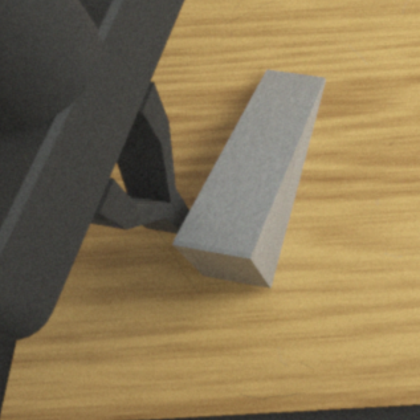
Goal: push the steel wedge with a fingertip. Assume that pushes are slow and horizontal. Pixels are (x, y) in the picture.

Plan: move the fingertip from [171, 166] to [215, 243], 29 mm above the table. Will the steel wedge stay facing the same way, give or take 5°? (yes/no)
no
